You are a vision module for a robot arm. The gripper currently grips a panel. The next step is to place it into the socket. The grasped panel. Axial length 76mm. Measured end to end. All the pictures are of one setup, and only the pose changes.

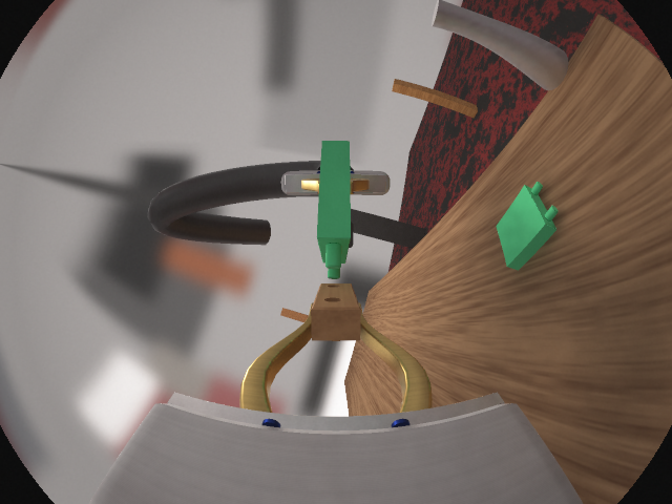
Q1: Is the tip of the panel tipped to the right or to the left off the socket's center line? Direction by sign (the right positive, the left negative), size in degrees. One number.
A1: -1

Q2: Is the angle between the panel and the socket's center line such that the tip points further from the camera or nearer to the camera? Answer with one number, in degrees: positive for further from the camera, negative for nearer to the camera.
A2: -17

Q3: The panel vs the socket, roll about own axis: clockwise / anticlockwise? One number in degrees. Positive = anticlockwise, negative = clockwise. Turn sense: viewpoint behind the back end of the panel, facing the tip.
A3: 0
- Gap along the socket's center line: 9.8 mm

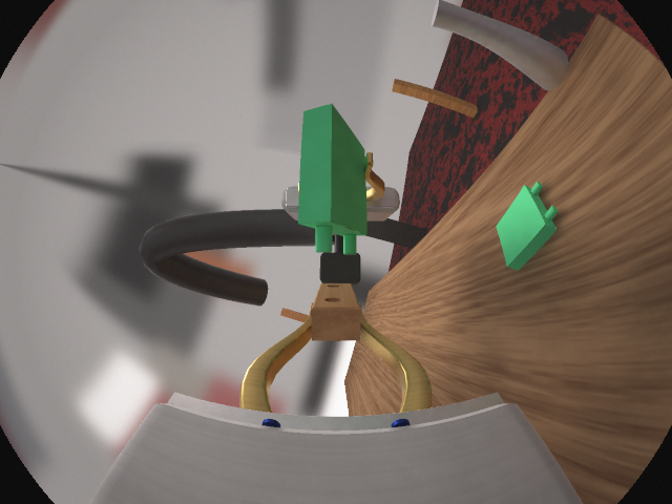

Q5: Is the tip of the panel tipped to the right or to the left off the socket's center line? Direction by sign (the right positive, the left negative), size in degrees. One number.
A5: 0

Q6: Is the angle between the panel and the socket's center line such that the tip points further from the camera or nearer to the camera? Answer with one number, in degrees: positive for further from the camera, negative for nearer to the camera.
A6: -5

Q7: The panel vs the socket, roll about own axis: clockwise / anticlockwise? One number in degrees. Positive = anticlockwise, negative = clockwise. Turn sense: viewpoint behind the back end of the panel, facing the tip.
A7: -23
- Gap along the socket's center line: 22.4 mm

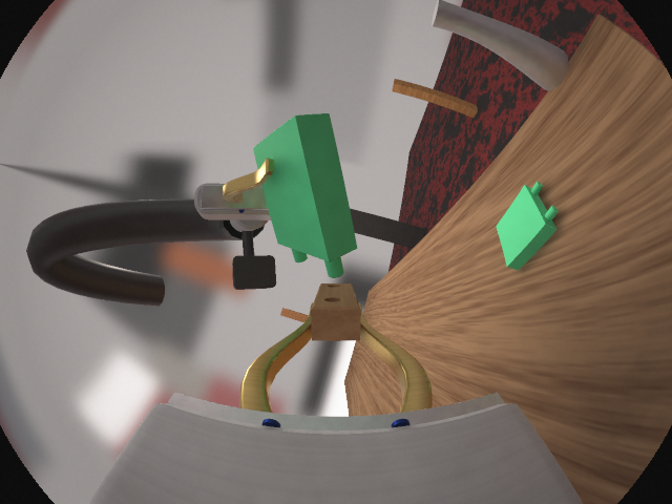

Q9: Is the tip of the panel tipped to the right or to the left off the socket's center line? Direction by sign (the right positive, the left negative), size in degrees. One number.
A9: +13

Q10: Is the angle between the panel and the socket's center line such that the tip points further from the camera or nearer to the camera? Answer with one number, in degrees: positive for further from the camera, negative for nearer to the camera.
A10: +18

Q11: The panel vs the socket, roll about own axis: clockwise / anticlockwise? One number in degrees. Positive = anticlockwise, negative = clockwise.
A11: +35
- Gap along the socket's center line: 14.7 mm

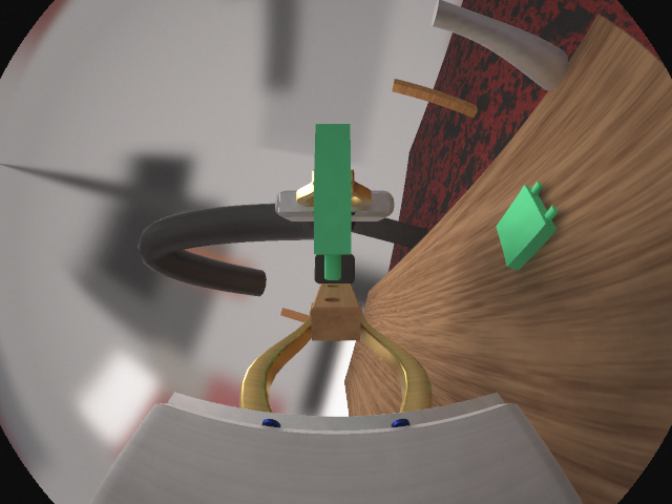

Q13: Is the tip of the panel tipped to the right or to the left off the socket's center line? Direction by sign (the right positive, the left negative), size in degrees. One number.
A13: 0

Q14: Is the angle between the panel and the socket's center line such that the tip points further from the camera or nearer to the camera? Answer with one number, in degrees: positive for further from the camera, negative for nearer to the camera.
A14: 0

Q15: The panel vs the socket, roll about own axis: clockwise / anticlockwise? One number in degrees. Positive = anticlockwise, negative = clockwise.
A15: 0
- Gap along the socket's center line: 10.4 mm

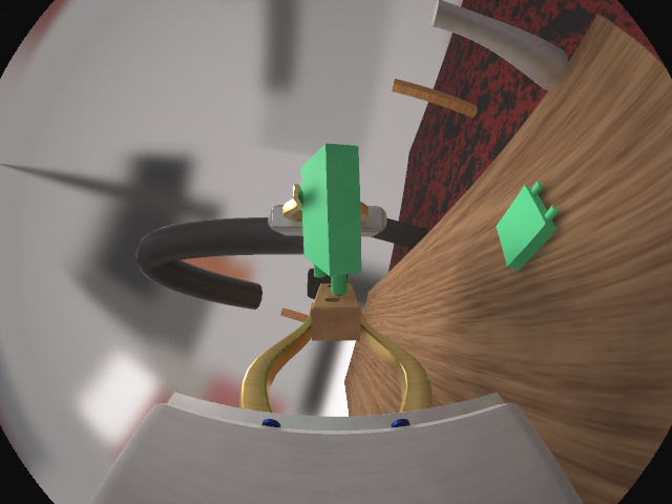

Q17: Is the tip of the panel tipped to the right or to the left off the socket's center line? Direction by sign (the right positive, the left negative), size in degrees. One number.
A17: +2

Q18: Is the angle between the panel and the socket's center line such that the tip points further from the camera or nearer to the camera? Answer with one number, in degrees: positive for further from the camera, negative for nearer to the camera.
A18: +7

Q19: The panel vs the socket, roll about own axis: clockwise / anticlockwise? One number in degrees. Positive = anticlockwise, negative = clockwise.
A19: +19
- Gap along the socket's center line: 3.3 mm

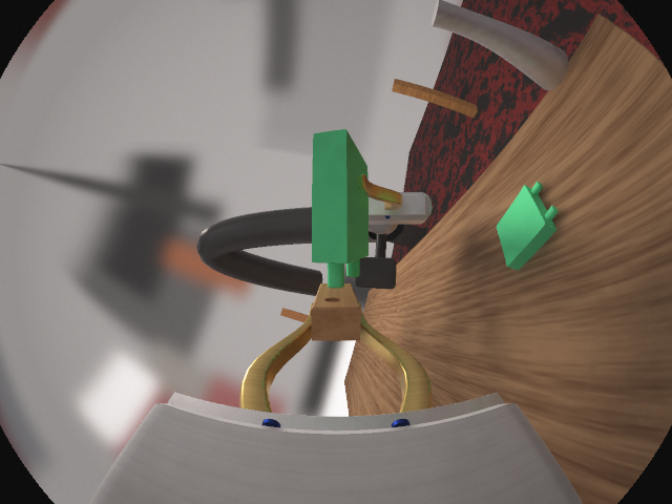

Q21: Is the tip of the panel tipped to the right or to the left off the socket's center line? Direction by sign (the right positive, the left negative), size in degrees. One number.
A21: 0

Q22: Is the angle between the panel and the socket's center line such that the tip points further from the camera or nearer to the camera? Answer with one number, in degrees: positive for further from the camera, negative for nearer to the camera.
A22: 0

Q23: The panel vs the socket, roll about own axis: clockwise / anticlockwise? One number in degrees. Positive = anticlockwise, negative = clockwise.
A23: -17
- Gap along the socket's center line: 6.5 mm

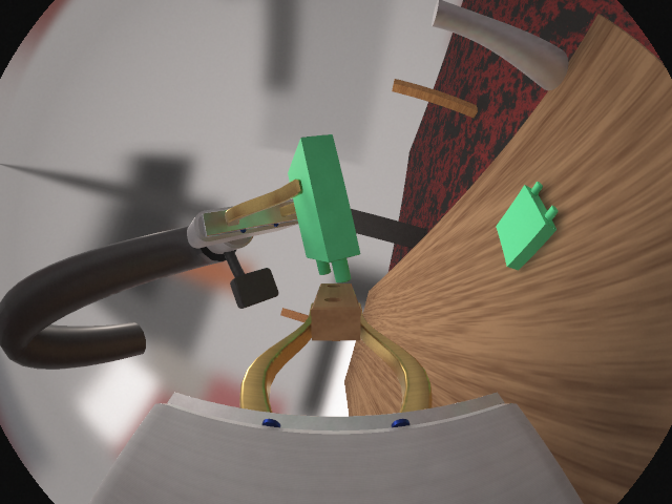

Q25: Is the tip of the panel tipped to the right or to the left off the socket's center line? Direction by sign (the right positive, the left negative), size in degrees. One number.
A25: +13

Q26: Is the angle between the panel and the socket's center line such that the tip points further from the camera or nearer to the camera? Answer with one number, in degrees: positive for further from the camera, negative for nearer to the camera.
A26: +3

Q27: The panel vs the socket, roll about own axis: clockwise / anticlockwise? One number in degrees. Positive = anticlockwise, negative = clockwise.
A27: +18
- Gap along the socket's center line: 7.7 mm

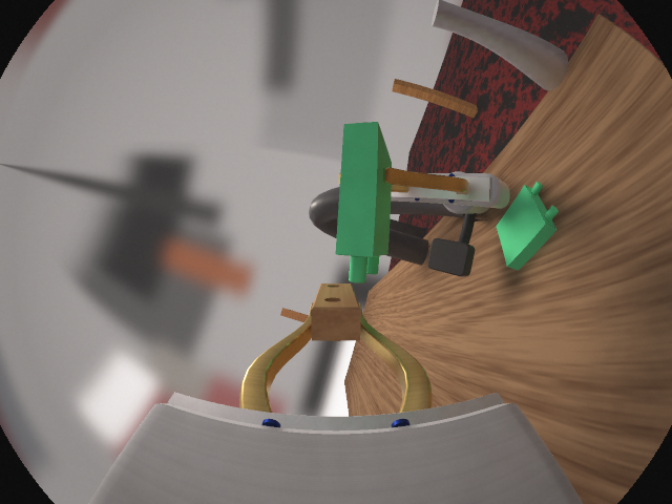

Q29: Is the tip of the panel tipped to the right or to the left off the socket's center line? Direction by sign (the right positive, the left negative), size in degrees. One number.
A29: -4

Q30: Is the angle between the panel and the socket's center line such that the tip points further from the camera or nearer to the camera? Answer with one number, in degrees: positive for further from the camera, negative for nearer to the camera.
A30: 0

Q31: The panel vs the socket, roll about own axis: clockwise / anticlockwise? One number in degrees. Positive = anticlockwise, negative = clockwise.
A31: -19
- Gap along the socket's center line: 9.2 mm
